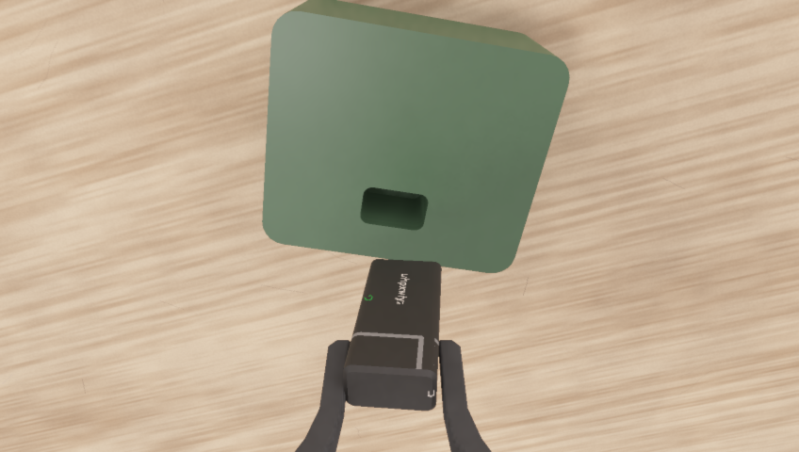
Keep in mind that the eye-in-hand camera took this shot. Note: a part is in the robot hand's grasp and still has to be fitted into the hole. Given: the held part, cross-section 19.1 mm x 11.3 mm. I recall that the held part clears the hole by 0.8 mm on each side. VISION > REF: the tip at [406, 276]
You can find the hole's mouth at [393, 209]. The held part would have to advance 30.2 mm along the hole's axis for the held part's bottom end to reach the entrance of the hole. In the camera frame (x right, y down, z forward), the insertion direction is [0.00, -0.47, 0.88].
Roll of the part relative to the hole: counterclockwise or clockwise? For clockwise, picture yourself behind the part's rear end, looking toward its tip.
counterclockwise

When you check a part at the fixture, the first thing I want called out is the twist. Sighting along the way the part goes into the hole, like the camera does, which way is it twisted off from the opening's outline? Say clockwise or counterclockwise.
counterclockwise

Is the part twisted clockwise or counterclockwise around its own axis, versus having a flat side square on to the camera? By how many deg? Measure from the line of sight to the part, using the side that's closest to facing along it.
counterclockwise, 7 degrees

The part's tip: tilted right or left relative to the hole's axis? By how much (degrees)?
right, 5 degrees

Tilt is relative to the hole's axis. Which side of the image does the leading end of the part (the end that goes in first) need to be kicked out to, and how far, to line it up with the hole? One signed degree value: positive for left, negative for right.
5°

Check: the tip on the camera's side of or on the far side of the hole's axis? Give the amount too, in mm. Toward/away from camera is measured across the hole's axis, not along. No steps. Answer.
far side, 5.6 mm

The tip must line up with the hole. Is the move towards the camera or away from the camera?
towards
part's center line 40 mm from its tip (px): [390, 382]
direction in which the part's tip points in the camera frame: [0.09, -0.47, 0.88]
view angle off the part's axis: 34 degrees
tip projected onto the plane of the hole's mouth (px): [405, 224]
